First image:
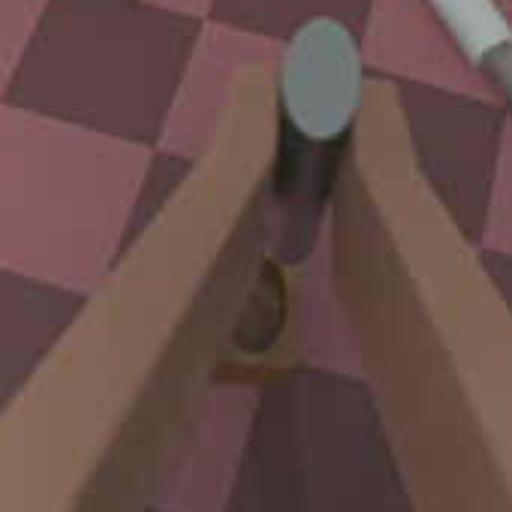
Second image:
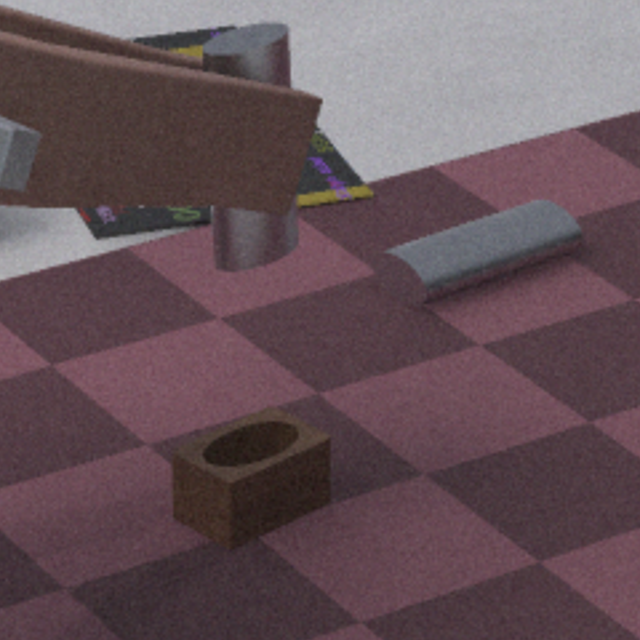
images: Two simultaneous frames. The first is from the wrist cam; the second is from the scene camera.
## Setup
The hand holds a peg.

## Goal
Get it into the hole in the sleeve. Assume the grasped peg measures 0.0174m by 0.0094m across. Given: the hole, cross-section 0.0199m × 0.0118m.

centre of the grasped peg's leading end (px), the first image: (291, 215)
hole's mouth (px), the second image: (251, 443)

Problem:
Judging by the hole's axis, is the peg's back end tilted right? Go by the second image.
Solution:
no

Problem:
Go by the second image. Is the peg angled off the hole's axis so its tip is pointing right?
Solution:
yes
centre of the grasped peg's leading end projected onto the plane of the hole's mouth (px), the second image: (258, 446)

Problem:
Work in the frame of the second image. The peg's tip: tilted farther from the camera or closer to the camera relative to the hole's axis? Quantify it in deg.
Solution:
0.8° closer
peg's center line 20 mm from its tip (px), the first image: (305, 153)
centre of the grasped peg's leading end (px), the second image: (256, 253)
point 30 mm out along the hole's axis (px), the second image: (250, 290)
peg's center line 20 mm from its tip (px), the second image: (251, 146)
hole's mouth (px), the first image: (256, 303)
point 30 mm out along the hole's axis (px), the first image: (276, 235)

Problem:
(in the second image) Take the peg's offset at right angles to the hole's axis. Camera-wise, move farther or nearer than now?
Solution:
Farther
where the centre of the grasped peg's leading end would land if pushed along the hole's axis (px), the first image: (265, 303)
